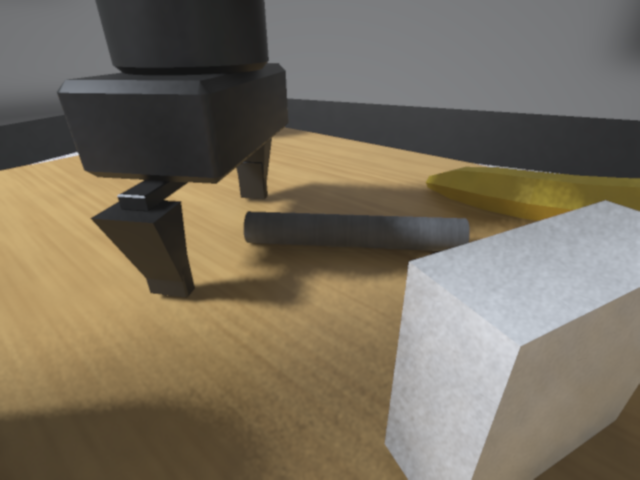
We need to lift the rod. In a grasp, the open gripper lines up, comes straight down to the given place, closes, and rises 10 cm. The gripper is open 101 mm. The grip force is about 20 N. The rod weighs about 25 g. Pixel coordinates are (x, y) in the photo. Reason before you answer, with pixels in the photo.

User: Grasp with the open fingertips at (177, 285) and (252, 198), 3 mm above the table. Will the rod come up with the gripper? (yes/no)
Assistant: Way in: clear.
Between the pads: nothing. They close 8 mm to the side of it.
Answer: no
